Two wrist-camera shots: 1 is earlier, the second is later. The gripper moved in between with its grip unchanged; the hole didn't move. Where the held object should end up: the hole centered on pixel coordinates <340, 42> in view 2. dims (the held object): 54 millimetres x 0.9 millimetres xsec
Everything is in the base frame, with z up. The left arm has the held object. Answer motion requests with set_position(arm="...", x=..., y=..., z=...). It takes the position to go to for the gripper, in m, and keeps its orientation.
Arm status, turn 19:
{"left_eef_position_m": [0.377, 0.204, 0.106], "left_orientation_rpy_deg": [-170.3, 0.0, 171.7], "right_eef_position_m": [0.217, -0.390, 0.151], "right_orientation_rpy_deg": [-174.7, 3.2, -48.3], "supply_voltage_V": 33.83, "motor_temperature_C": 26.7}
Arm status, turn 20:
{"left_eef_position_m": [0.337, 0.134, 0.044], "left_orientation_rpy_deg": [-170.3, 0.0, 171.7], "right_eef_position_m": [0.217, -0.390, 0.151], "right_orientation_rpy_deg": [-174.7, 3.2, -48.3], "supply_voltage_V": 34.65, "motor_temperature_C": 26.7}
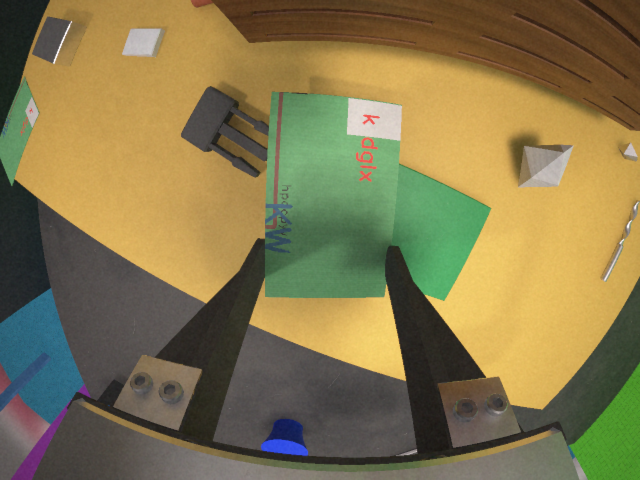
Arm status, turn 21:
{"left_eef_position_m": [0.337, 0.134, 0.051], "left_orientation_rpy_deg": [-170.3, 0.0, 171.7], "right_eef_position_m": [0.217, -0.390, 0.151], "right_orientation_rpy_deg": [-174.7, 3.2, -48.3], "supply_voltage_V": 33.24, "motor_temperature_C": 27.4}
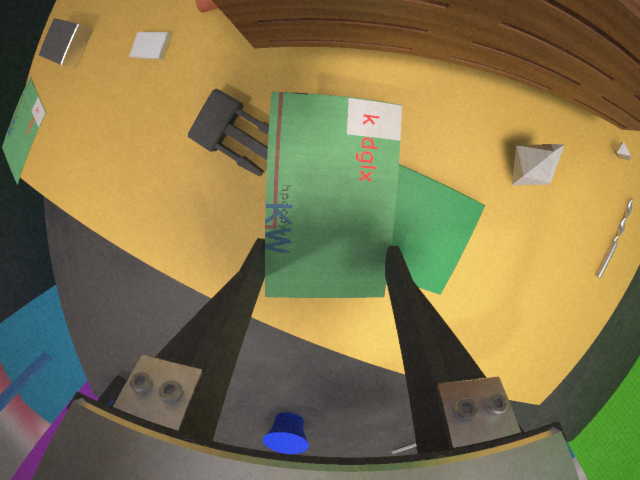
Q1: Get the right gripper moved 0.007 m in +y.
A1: set_position(arm="right", x=0.217, y=-0.383, z=0.151)
